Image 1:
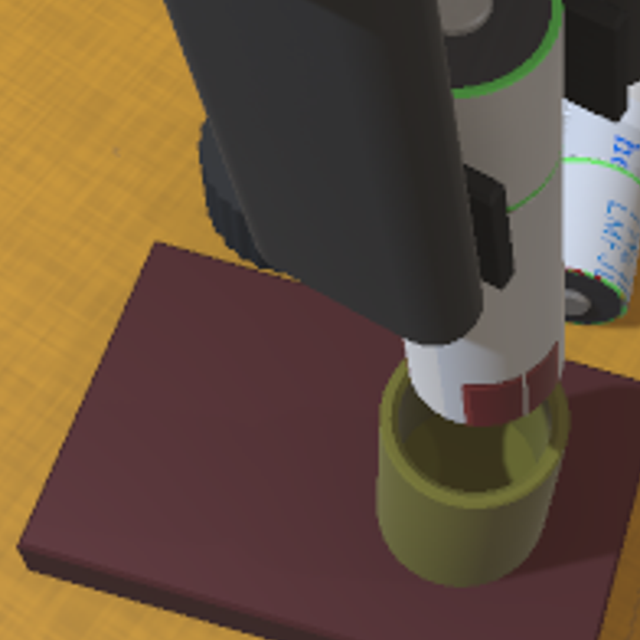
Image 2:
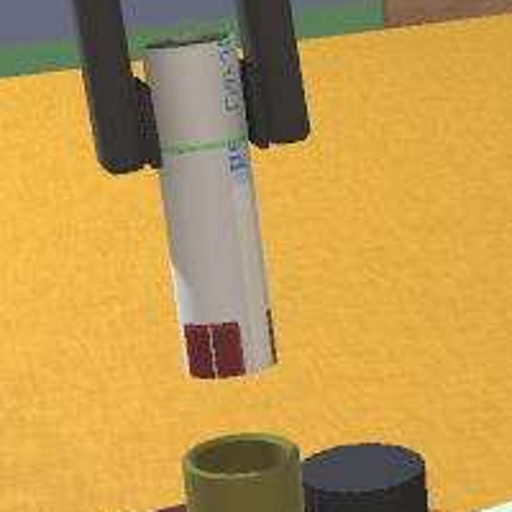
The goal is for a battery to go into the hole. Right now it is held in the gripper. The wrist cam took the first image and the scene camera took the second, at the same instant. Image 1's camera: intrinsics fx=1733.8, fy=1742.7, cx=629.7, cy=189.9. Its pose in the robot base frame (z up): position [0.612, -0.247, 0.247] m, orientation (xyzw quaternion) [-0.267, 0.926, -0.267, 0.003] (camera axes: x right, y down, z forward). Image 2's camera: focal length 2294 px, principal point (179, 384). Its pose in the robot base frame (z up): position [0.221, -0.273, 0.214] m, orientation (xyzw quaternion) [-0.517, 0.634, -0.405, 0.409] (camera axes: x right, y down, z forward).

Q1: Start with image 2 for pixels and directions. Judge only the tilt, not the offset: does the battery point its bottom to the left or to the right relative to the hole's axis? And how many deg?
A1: right, 2°
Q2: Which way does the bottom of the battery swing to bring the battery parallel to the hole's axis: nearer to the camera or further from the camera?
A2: further
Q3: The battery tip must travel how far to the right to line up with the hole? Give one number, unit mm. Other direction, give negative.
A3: 0.0
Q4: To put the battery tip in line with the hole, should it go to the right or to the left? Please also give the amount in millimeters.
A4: 0.0 mm
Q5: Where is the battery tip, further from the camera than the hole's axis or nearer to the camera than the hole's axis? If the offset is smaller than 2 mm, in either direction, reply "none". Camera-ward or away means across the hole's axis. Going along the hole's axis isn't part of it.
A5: none
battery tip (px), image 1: (485, 355)
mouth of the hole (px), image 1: (475, 416)
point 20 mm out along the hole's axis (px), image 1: (486, 349)
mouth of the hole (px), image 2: (240, 454)
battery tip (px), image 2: (231, 367)
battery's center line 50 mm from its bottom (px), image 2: (198, 117)
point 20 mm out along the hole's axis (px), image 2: (231, 360)
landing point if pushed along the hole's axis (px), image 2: (240, 454)
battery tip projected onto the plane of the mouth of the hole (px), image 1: (476, 416)
